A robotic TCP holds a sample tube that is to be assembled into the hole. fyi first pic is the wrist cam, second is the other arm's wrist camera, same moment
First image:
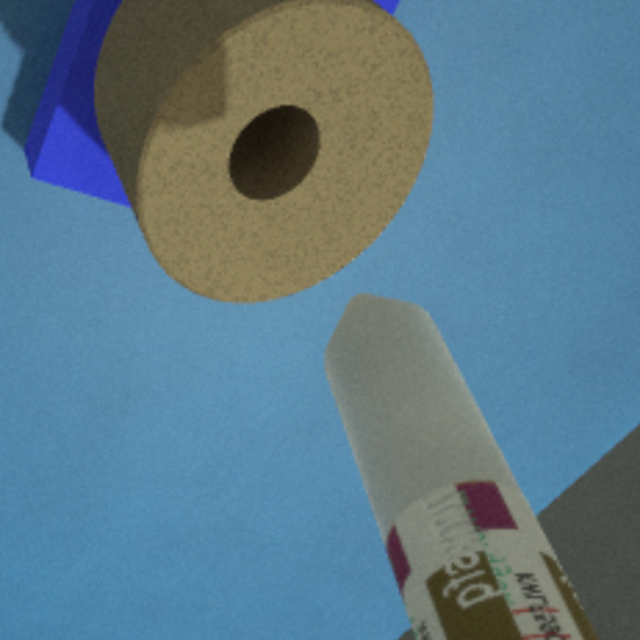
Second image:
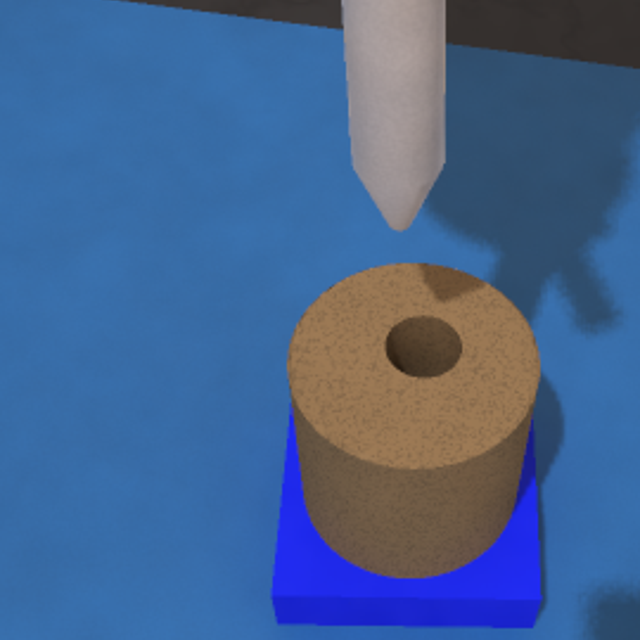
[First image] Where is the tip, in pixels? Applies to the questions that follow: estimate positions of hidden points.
[359, 304]
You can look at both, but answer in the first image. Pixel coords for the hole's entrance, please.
[274, 154]
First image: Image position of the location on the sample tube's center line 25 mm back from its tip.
[396, 390]
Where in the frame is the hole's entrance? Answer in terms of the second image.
[423, 346]
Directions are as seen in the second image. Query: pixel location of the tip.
[399, 223]
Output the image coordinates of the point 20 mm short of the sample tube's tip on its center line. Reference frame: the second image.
[397, 129]
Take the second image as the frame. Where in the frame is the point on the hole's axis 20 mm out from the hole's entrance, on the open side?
[426, 286]
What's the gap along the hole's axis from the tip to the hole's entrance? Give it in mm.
43.5 mm
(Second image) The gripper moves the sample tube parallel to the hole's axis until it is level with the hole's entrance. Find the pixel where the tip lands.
[397, 364]
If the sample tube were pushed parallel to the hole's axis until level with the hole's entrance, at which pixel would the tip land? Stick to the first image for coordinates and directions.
[282, 190]
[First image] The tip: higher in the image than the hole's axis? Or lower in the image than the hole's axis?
Lower
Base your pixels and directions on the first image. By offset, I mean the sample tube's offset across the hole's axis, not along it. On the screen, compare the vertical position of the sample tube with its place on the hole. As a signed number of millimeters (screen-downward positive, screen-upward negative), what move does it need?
-6.5 mm
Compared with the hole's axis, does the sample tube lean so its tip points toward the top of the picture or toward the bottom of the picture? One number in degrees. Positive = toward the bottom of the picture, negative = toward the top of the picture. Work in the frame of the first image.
0
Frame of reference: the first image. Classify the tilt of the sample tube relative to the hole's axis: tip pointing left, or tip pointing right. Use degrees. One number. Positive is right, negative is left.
+7
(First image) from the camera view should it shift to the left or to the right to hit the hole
to the left
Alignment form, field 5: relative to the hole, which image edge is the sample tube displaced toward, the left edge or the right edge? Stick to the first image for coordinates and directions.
Right edge
